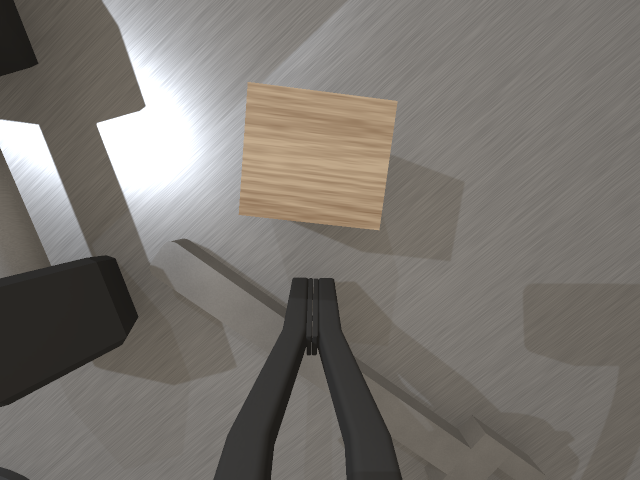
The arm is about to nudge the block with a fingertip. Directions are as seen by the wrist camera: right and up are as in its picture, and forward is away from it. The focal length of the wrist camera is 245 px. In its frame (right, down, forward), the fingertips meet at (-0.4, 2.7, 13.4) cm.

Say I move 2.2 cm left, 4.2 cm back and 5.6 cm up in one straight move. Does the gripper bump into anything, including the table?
Yes.

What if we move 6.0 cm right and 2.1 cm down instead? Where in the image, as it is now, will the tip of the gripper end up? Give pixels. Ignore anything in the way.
(423, 327)

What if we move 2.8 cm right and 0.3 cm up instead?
(363, 283)
